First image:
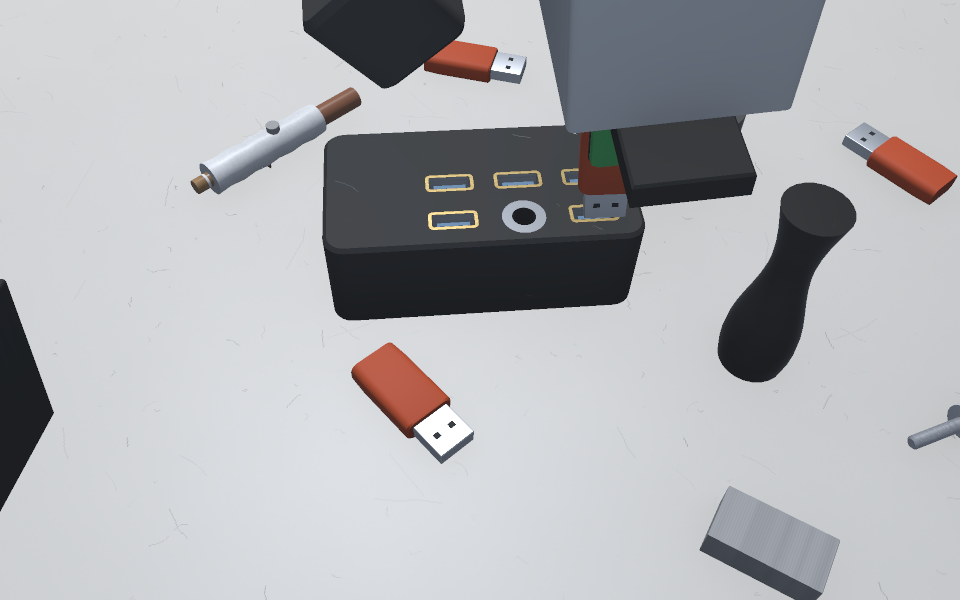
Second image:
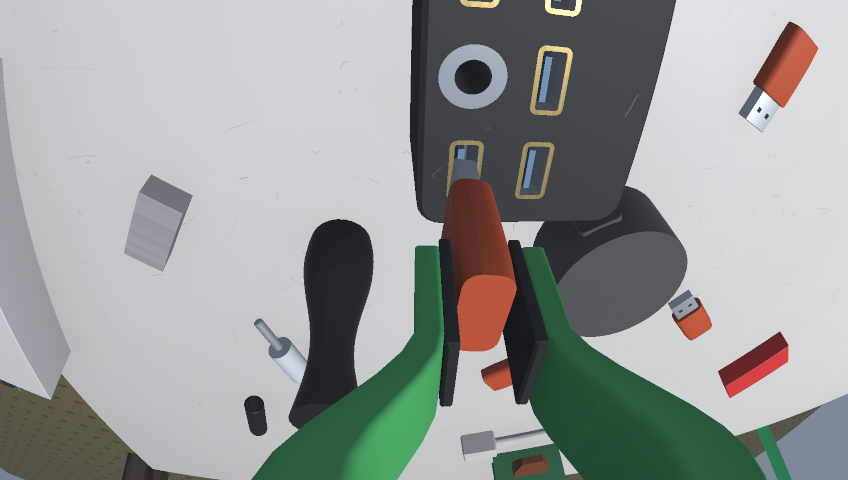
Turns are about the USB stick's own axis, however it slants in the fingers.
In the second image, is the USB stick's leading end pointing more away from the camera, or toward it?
Away

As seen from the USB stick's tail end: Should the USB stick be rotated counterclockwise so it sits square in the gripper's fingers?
Yes

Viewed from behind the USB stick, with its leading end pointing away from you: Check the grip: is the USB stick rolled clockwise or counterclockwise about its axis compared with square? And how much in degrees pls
Clockwise, 5°
